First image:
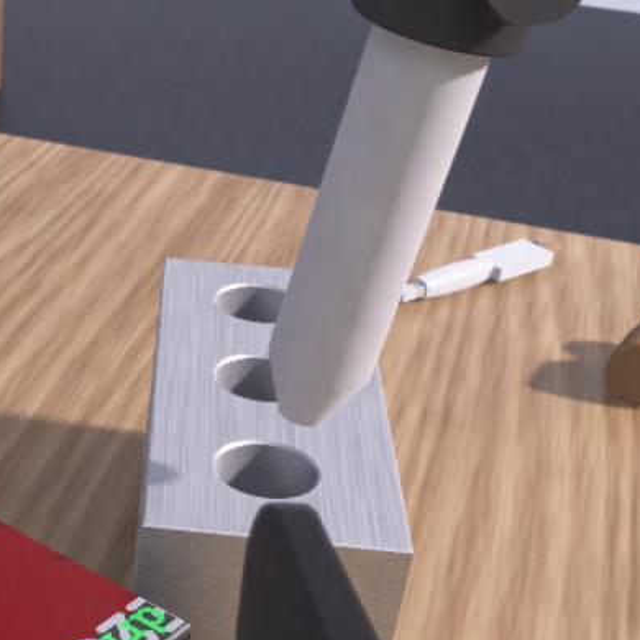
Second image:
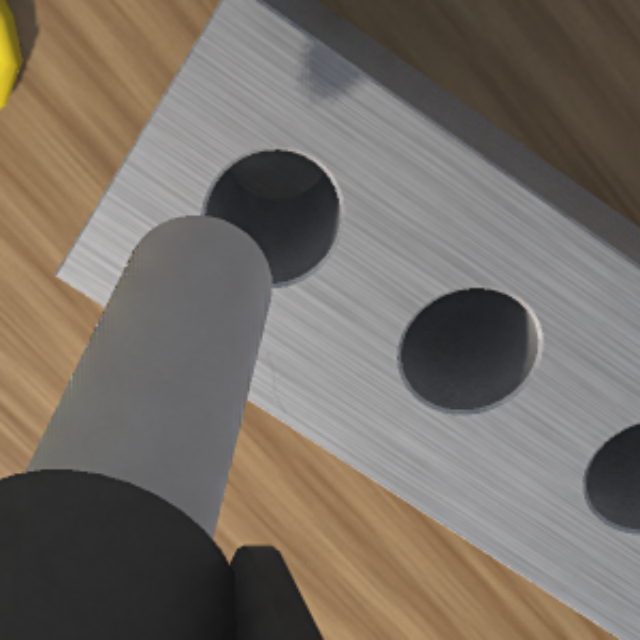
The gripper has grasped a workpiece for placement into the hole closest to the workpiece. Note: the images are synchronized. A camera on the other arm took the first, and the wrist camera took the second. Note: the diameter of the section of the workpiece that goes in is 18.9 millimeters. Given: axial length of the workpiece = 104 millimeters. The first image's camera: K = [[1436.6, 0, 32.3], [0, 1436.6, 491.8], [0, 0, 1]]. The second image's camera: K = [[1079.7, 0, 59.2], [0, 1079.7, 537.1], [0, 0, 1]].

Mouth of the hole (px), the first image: [266, 468]
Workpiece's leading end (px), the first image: [300, 414]
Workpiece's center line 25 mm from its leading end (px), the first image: [343, 293]
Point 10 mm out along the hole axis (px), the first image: [273, 424]
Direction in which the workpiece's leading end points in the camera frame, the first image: [-0.19, 0.81, 0.55]
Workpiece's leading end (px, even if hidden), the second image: [211, 249]
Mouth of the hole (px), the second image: [271, 219]
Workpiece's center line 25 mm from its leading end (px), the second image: [179, 337]
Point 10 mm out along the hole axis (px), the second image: [269, 239]
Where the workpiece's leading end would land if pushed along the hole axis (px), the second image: [219, 216]
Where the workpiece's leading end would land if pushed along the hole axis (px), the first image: [287, 489]

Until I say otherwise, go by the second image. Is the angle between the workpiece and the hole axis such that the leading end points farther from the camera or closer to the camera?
Closer

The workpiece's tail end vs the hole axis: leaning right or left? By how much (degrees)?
3 deg left

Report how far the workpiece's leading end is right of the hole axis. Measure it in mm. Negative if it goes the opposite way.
-7.7

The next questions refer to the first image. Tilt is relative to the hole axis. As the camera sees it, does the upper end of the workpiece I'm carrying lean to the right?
Yes

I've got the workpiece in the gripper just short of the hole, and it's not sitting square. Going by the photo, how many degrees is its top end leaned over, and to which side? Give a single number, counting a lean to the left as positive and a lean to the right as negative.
-8°
